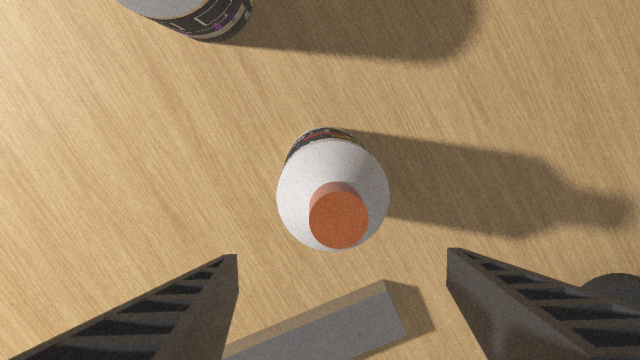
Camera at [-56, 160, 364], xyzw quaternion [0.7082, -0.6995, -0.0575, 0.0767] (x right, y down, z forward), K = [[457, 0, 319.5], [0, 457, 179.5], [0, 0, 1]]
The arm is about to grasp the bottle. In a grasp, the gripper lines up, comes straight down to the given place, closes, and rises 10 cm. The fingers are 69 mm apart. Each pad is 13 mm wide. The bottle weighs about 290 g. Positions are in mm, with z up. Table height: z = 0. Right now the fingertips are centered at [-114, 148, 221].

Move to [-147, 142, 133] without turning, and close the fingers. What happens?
The fingers miss it, and close on air.

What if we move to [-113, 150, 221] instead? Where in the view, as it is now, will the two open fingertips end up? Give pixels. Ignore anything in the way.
[230, 269] and [439, 263]

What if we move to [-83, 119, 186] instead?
[324, 165] and [497, 160]

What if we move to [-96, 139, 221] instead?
[265, 220] and [478, 214]

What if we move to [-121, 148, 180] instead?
[253, 251] and [416, 246]
